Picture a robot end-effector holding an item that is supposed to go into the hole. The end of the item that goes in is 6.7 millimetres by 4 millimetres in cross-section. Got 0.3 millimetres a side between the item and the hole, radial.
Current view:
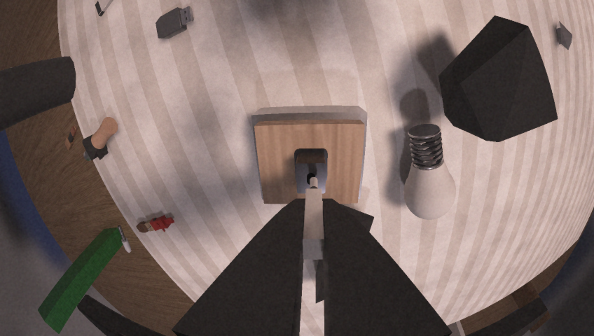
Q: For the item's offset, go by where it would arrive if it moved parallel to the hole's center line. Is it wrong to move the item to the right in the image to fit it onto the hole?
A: Yes
